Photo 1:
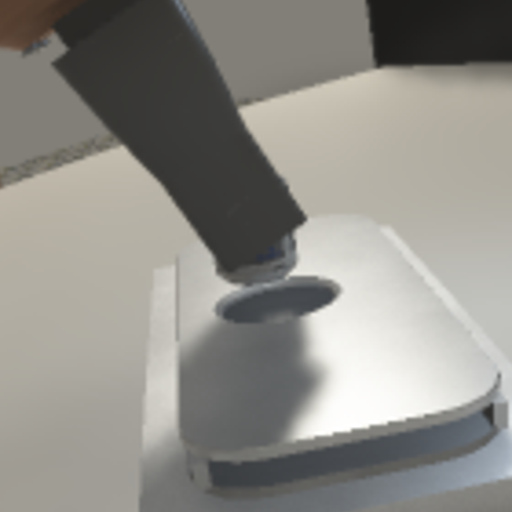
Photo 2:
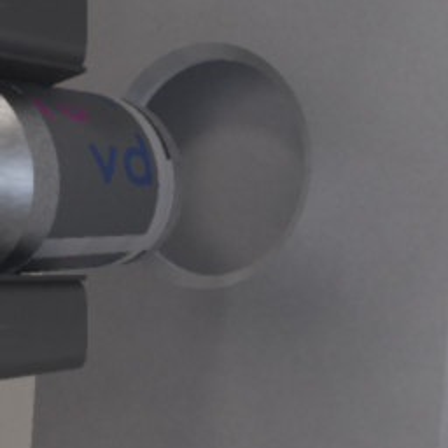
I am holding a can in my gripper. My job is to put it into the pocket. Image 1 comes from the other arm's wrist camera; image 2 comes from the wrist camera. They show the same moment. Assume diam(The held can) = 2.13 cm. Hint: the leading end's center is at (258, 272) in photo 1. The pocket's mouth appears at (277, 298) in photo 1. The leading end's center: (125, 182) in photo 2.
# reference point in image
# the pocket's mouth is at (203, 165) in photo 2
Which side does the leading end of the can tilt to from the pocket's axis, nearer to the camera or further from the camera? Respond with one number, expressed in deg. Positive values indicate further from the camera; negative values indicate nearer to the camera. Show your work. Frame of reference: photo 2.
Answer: If it were straight, the can would be seen about 44° from end-on
It's seen about 43° from end-on
Its back end leans 44 - 43 = 1° nearer to the camera, so its leading end points further from the camera
Answer: 1
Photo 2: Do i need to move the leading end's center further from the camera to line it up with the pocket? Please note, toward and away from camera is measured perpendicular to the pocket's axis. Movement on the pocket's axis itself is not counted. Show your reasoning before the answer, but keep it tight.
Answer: Photo 2: leading end at (125, 182), pocket at (203, 165)
Photo 1: leading end at (258, 272), pocket at (277, 298)
Let g be the gap along the axis, d the offset away from photo 2's camera, and s the offset downward in photo 2
s ≈ 3.9 mm
In photo 2 it looks 8.8 mm out along the axis: 0.64 g + 0.77 d - 0.02 s = 8.8
In photo 1 it looks 7.6 mm out along the axis: 0.94 g + 0.01 d - 0.33 s = 7.6
Solving: g = 9.4 mm, d = 3.7 mm
Answer: No
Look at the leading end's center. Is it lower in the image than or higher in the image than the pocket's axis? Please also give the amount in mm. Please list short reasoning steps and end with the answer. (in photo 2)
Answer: Leading end at (125, 182), pocket at (203, 165)
Gap along the axis ≈ 9.3 mm
Pushed straight in, it lands at (177, 189)
Its miss has a component of 28.0 px toward the bottom of the picture
Scale that way ≈ 7.13 px/mm
Offset = 28.0 / 7.13 = 3.9 mm
Answer: Lower, 3.9 mm
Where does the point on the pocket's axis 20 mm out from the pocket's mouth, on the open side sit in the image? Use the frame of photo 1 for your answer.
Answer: (265, 227)
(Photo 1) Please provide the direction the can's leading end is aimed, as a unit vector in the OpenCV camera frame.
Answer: [0.10, 0.85, 0.52]
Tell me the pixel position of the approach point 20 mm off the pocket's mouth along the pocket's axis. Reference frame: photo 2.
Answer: (83, 142)
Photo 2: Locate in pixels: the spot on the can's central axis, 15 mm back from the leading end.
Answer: (22, 178)
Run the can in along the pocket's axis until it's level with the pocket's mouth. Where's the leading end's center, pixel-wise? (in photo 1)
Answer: (263, 305)
